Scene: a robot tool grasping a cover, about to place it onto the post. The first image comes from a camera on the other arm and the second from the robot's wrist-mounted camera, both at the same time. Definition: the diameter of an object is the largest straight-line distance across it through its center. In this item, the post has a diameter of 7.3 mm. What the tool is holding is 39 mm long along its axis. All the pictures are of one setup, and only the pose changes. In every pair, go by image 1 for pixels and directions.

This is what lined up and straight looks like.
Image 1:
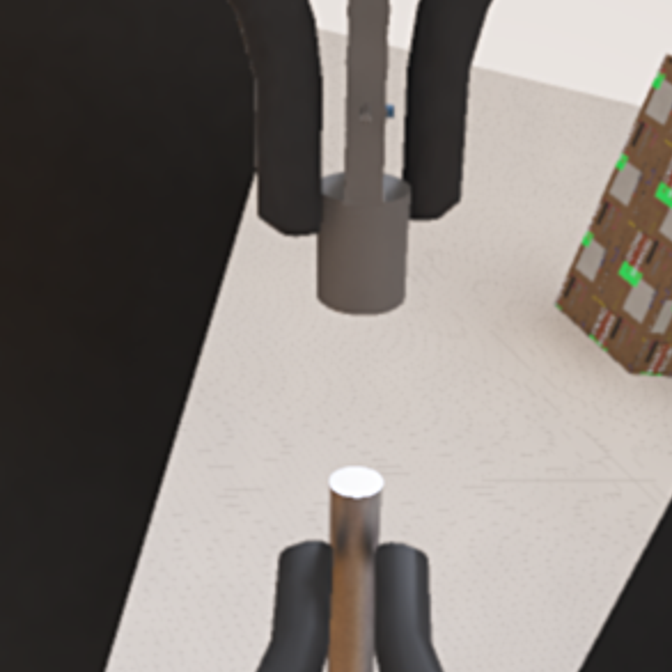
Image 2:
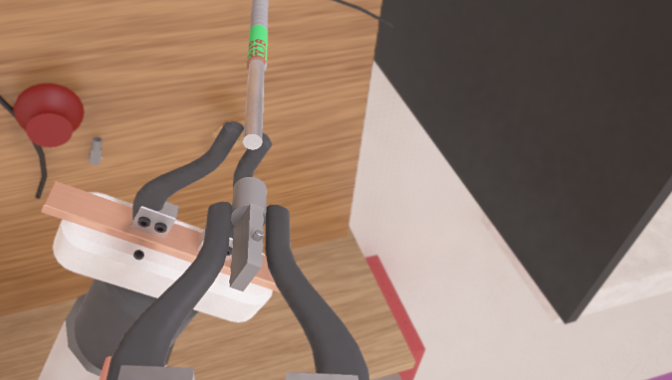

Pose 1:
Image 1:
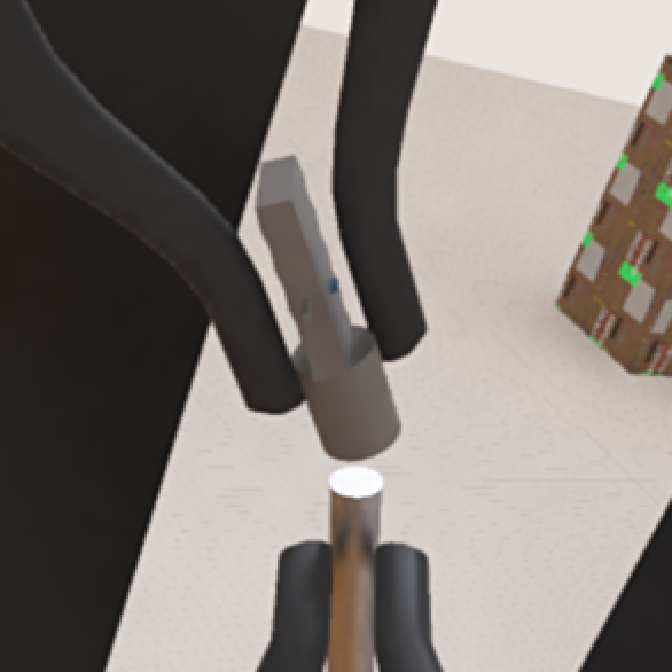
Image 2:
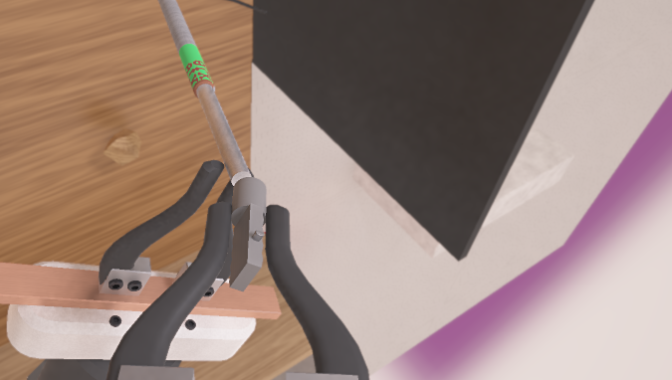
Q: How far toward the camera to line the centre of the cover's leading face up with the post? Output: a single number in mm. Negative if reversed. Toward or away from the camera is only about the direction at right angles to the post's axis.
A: +1.3
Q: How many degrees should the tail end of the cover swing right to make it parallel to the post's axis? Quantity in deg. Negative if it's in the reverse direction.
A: +16
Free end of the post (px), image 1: (356,481)

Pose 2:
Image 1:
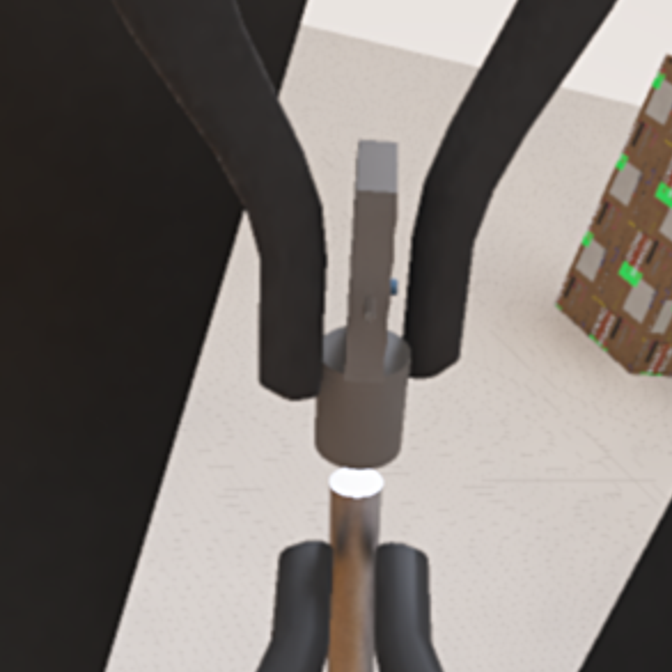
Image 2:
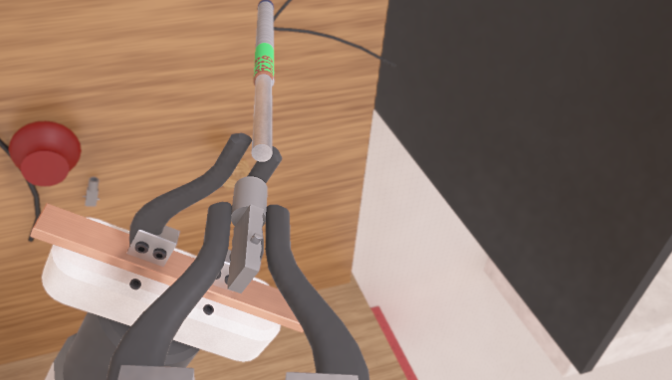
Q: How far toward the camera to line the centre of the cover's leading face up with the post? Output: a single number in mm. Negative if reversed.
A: -8.2
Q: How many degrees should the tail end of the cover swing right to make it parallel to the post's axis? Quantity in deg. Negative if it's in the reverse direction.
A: -2
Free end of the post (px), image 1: (356,481)

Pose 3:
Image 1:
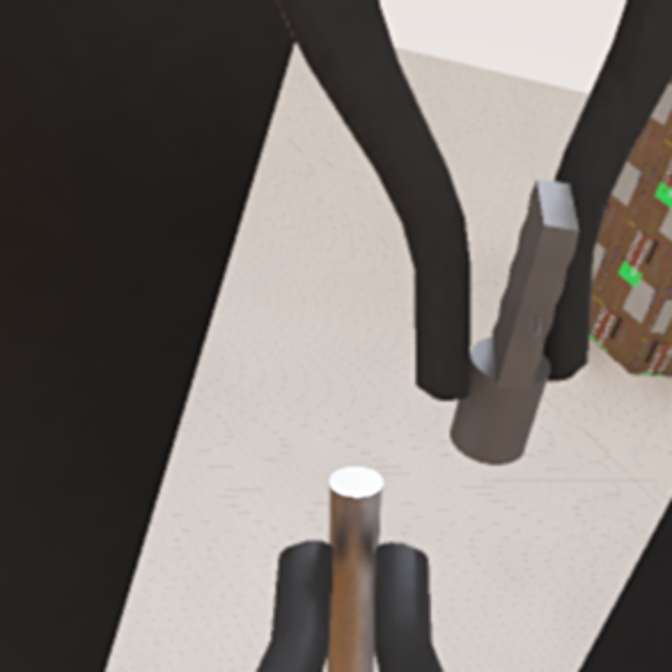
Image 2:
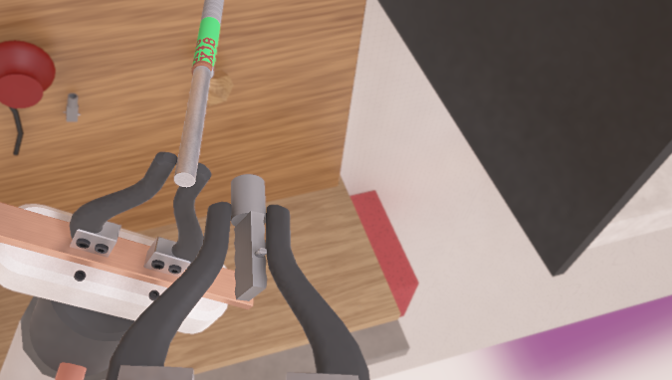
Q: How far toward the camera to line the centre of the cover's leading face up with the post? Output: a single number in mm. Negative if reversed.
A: +11.1
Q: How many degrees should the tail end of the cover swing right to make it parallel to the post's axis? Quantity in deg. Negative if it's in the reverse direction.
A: -9
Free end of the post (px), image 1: (356,481)

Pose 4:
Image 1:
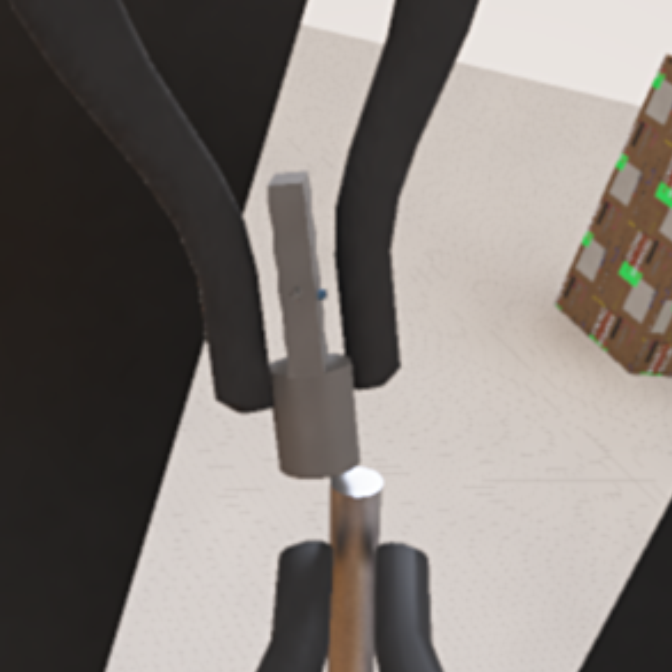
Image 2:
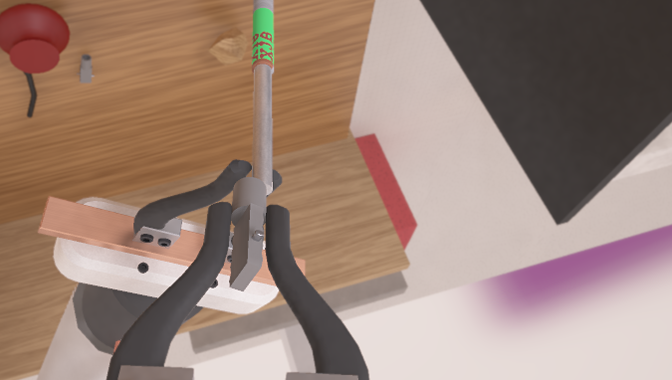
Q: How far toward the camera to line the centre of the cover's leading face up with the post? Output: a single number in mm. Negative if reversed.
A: +0.9
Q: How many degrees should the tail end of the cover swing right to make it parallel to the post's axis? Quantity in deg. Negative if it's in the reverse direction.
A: +7
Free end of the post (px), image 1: (356,481)

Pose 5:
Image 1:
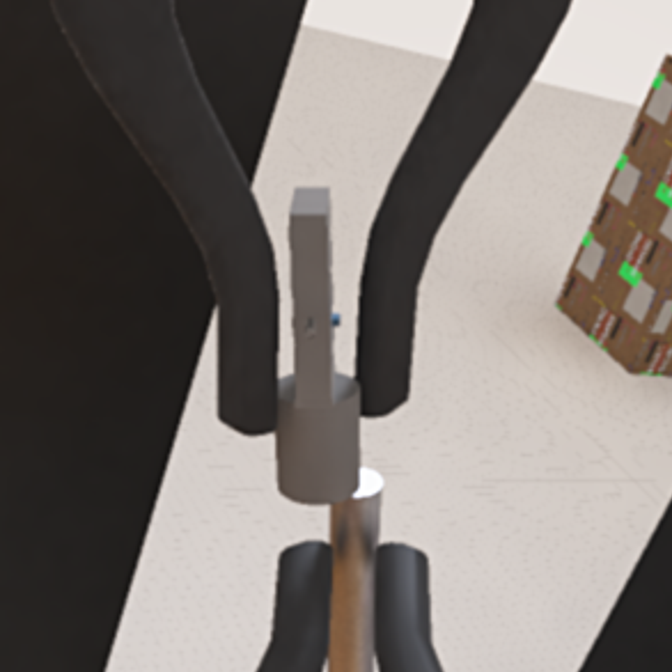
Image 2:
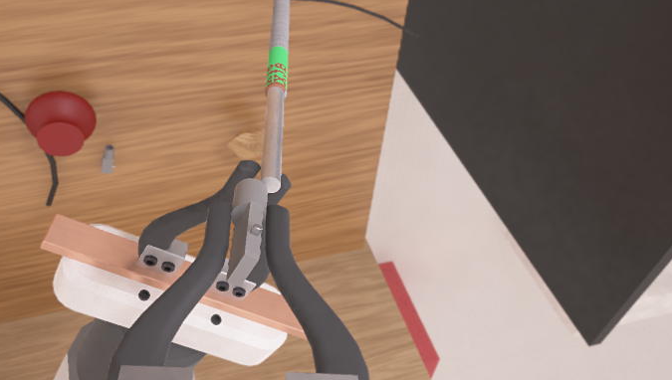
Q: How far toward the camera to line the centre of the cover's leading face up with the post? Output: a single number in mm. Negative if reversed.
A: -4.2
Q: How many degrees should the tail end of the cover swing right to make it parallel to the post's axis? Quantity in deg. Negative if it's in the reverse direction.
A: +2
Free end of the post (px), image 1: (356,481)
